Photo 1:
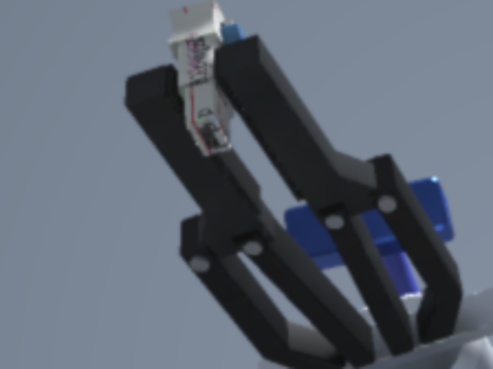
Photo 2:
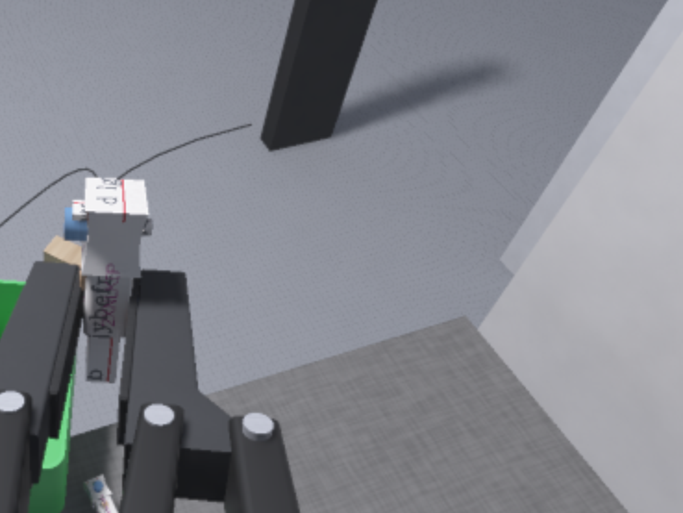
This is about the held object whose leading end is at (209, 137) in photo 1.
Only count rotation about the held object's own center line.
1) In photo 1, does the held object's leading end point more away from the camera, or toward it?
toward

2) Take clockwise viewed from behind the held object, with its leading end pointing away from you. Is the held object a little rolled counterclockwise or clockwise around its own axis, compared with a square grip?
counterclockwise
